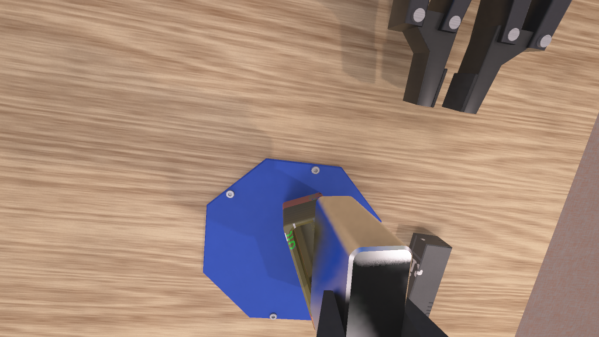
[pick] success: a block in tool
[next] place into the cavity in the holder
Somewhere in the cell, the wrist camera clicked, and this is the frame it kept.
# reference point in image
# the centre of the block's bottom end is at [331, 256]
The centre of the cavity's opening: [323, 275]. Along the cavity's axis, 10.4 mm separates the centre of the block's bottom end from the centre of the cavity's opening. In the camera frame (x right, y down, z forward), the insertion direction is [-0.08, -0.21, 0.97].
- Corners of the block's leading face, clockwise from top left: [317, 197], [353, 197], [343, 308], [311, 310]
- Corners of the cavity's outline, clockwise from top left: [290, 230], [327, 219], [352, 316], [319, 326]

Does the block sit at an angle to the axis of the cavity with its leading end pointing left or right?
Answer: Left
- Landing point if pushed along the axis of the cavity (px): [327, 244]
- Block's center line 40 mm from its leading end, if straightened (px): [359, 332]
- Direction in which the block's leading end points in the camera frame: [-0.13, -0.20, 0.97]

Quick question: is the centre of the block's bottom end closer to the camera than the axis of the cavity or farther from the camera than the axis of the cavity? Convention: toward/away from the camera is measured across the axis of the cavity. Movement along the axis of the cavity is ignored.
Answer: Closer

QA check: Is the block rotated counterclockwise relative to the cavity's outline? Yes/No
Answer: No

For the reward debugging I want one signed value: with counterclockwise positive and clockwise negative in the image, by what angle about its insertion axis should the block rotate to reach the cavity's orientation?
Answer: 17.3°
